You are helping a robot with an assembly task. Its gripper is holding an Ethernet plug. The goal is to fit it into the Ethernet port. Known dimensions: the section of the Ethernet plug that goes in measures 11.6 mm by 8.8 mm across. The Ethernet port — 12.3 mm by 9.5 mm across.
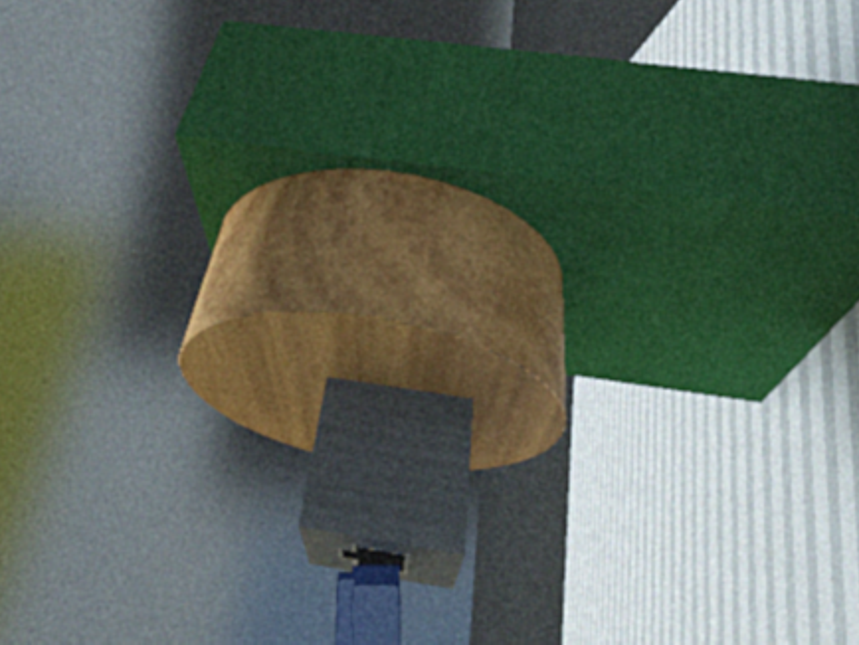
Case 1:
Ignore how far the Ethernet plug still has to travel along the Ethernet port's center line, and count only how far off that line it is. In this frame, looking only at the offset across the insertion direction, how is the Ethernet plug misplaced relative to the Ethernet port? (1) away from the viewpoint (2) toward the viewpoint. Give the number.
2

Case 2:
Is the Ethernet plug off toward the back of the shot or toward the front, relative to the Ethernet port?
Toward the front

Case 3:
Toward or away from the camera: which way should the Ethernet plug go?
Away from the camera

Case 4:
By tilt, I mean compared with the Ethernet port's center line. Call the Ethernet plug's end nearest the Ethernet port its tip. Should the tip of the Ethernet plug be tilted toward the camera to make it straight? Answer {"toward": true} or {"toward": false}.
{"toward": true}

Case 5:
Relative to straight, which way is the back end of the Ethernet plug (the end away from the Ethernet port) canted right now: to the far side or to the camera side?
Camera side

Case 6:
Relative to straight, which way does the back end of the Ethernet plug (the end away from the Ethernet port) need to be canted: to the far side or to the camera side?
Far side

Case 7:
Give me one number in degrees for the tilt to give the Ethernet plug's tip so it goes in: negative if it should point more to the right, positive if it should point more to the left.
-8°
